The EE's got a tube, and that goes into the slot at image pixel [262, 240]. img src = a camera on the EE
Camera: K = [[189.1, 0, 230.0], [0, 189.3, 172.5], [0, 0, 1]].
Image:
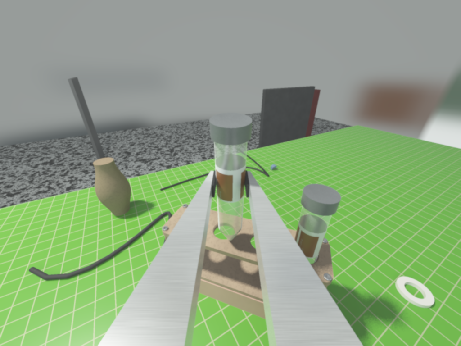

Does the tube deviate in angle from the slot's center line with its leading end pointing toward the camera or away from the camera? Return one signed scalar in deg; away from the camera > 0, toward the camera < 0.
7
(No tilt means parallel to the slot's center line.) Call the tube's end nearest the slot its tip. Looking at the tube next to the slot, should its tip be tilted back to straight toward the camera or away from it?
Its tip should be tilted back toward the camera.
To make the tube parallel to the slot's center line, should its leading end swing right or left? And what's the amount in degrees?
Right, 1 deg
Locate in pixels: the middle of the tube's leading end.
(230, 238)
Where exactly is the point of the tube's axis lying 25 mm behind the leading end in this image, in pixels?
(230, 222)
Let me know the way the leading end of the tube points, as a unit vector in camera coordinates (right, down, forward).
[0.00, 0.81, 0.59]
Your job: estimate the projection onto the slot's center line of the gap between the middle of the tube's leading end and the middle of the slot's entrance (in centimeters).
0.23 cm
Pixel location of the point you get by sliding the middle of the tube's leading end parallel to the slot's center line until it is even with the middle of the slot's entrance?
(230, 239)
